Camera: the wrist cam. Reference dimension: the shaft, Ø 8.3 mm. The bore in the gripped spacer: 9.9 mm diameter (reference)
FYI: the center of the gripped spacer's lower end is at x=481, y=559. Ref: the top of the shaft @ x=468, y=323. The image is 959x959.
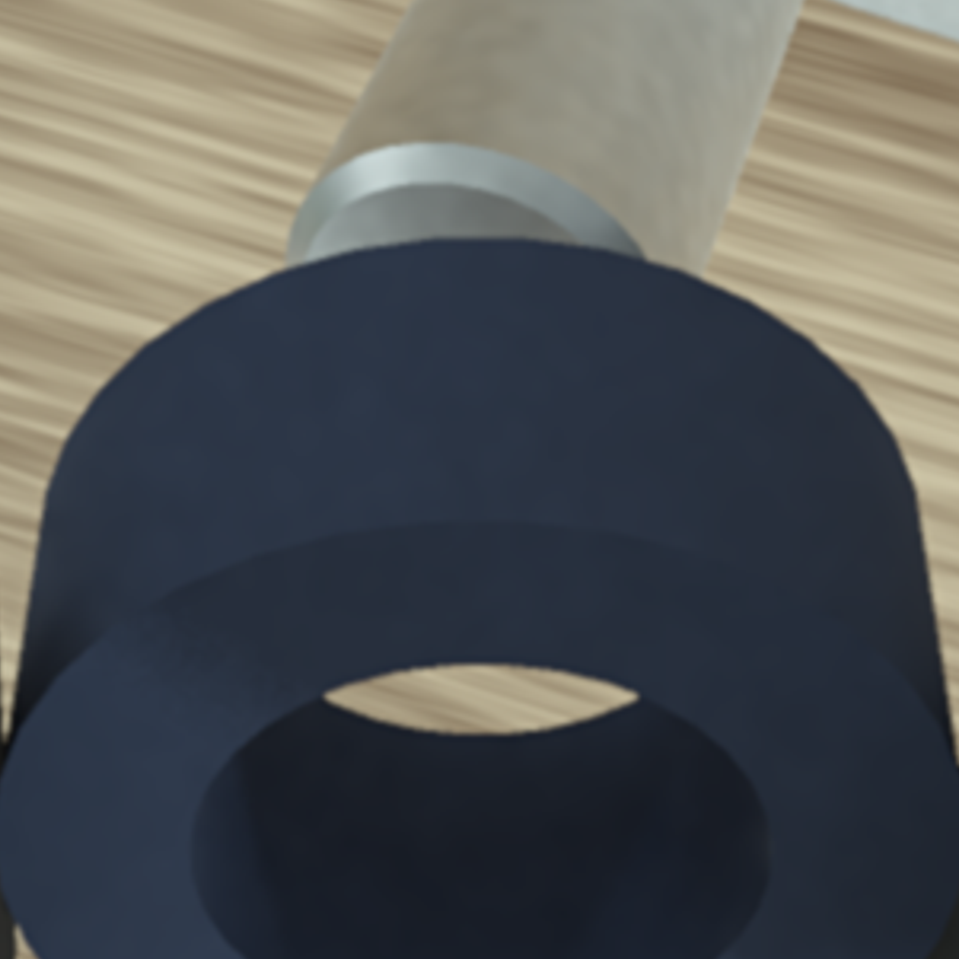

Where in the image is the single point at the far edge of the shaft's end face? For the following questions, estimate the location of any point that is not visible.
x=421, y=436
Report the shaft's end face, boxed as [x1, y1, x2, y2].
[302, 183, 637, 454]
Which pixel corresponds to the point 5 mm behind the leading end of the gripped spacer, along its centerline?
x=481, y=769
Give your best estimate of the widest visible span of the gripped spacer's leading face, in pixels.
878
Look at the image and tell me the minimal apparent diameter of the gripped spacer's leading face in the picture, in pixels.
610
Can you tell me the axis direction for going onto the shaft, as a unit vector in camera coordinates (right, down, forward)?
[0.28, -0.57, 0.77]
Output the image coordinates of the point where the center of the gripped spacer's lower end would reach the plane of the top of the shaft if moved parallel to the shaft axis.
x=564, y=354
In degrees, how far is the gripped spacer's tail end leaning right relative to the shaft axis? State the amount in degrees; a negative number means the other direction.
+16
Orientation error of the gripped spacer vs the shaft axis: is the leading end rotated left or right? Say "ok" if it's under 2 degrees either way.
Left
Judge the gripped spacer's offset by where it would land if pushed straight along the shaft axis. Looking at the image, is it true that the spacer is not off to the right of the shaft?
No
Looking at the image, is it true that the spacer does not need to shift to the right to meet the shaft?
Yes
